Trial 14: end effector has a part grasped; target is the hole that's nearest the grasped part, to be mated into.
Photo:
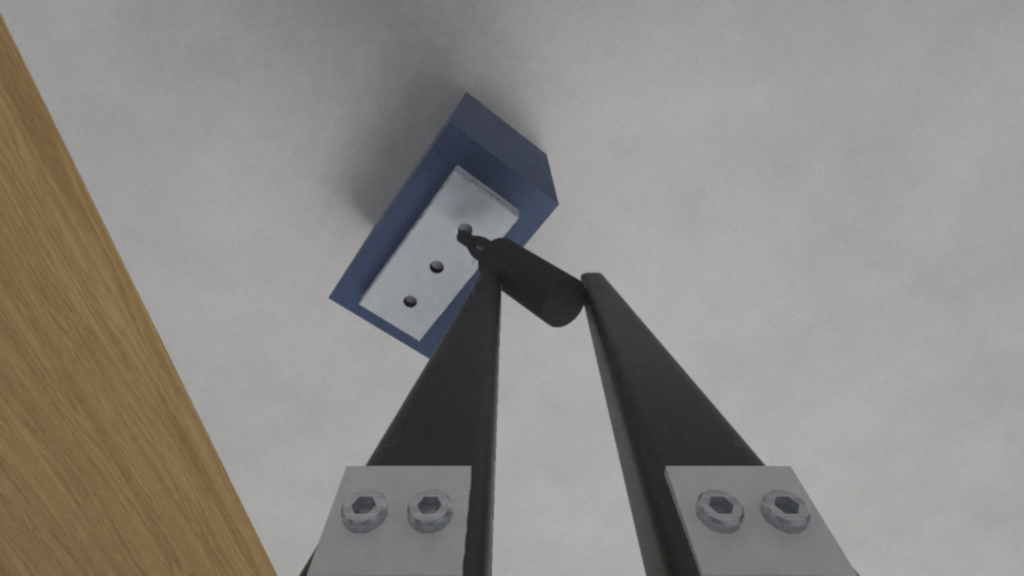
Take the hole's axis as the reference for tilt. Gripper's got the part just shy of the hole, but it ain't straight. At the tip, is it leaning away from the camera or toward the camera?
Away
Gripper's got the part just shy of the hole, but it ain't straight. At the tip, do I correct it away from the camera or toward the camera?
Toward
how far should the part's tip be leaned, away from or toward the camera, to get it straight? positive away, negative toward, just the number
-9.0°
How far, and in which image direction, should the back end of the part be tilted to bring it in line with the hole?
31.5° to the left
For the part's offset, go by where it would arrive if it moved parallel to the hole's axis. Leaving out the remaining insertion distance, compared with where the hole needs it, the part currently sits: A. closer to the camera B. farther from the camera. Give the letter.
A
